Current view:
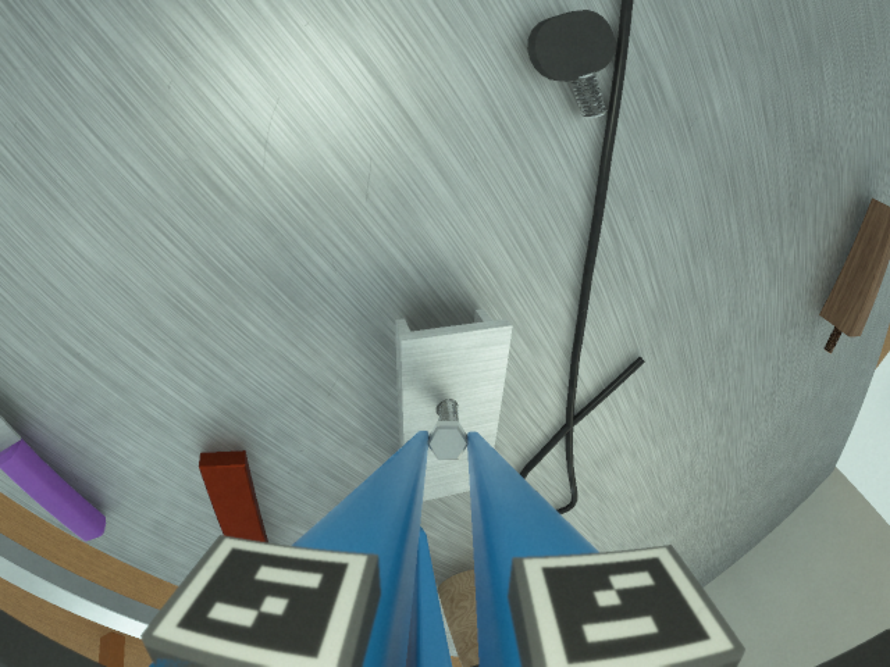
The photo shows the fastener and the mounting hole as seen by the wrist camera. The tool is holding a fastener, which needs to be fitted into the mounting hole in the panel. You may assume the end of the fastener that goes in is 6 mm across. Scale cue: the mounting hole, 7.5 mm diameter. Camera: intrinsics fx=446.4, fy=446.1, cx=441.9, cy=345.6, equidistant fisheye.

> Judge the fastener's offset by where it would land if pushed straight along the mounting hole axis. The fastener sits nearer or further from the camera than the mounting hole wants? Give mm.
Nearer, 1.1 mm.
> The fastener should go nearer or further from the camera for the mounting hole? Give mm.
Further, 1.1 mm.
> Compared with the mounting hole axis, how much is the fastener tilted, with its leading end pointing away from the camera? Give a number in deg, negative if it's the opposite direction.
+29.1
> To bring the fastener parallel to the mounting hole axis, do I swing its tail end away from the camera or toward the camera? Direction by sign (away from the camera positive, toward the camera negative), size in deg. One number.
+29.1
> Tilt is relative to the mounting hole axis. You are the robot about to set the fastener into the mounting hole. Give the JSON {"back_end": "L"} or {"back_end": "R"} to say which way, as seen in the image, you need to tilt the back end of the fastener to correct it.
{"back_end": "R"}
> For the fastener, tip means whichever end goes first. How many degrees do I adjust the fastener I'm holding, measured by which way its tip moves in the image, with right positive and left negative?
-8.1°
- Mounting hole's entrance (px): [446, 408]
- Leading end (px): [448, 408]
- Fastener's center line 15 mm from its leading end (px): [448, 424]
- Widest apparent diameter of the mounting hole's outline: 23 px
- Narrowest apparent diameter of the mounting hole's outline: 16 px
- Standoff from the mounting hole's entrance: 1.5 mm
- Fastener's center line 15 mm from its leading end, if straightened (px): [464, 441]
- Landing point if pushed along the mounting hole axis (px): [447, 405]
